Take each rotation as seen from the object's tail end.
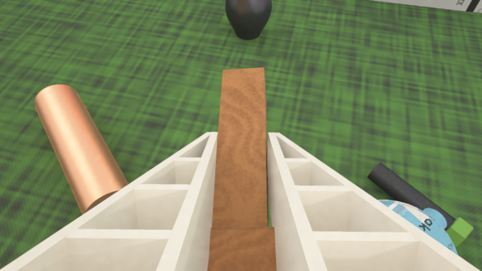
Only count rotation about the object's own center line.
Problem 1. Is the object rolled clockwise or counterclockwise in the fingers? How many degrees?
Counterclockwise, 6 degrees
